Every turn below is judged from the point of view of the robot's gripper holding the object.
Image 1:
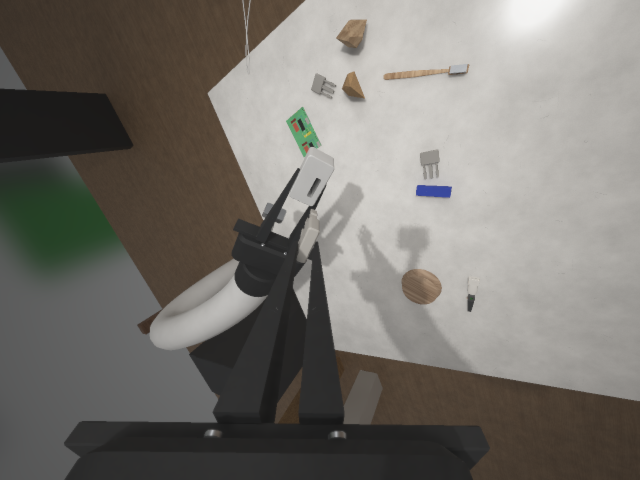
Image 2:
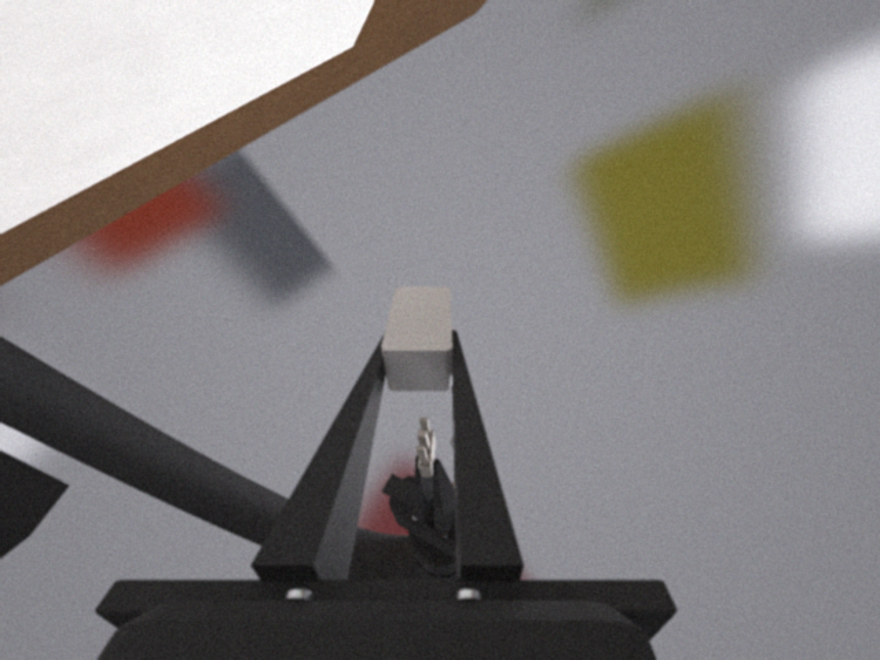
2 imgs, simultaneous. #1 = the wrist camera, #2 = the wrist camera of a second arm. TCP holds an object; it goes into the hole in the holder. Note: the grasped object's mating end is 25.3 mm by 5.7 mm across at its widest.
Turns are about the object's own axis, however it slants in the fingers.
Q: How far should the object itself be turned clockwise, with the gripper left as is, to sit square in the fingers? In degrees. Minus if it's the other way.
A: -23
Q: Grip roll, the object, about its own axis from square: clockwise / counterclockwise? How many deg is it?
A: 23 deg clockwise
